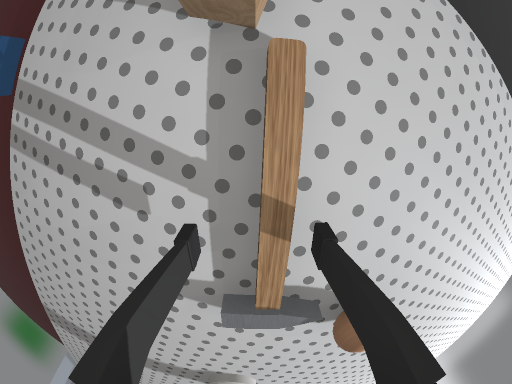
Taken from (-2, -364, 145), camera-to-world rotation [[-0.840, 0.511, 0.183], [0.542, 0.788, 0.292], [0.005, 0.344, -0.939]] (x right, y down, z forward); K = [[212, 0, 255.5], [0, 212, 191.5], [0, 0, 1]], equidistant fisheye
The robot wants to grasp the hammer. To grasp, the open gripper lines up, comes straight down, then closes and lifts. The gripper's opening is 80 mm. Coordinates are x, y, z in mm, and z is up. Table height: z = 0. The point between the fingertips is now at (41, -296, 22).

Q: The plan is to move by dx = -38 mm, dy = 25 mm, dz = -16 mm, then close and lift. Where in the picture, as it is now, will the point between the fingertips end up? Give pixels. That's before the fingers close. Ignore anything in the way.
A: (313, 227)

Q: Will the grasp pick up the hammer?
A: No.
